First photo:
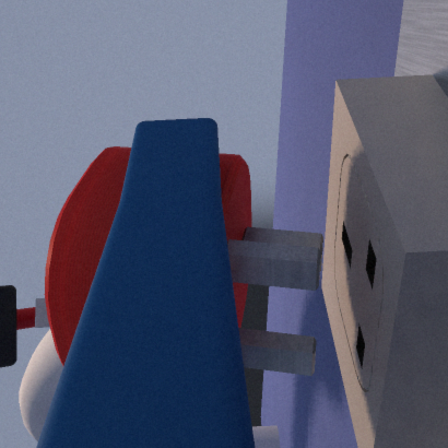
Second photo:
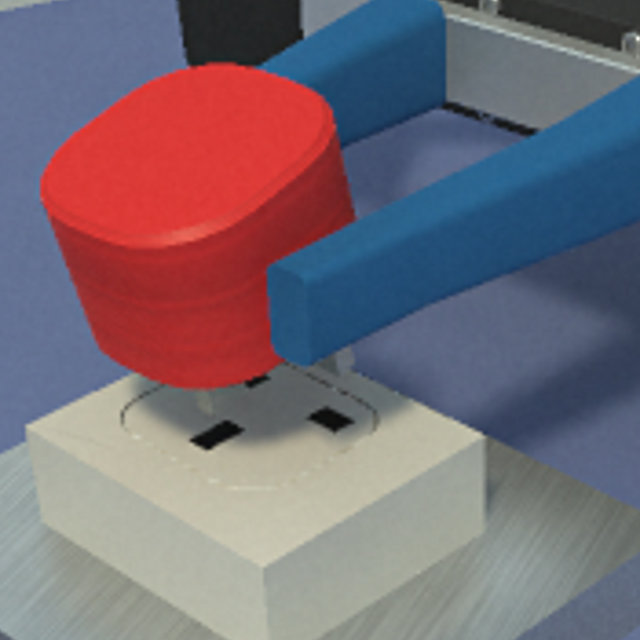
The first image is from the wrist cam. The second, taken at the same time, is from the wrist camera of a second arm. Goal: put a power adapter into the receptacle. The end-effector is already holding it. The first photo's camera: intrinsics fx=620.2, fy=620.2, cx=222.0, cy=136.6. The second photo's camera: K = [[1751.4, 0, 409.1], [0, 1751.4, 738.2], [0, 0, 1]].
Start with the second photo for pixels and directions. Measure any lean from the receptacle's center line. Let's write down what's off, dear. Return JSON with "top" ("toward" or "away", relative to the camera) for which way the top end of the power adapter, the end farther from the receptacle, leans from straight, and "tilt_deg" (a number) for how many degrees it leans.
{"top": "toward", "tilt_deg": 8.7}
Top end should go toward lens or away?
away
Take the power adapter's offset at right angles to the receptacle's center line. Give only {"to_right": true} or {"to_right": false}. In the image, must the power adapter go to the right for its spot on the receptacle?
{"to_right": false}
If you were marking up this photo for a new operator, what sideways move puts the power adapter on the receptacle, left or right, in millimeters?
Left, 1.4 mm
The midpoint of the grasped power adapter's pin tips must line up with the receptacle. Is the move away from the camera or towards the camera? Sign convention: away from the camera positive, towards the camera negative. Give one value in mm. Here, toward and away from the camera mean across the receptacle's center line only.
-1.7
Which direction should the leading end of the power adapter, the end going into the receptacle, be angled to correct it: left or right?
left
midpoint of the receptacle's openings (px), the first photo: (354, 270)
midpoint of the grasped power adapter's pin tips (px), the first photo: (320, 278)
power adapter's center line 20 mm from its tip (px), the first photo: (219, 268)
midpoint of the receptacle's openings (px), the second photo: (248, 418)
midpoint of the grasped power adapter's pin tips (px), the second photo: (253, 377)
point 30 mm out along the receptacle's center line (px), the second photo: (234, 262)
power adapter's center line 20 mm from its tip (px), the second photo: (225, 284)
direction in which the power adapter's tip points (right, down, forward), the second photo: [0.16, 0.61, 0.77]
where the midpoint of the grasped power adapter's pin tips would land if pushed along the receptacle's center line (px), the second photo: (256, 412)
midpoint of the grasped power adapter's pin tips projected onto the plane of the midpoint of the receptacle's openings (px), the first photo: (357, 276)
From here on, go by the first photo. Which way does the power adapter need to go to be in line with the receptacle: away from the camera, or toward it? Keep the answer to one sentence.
It needs to go away from the camera.
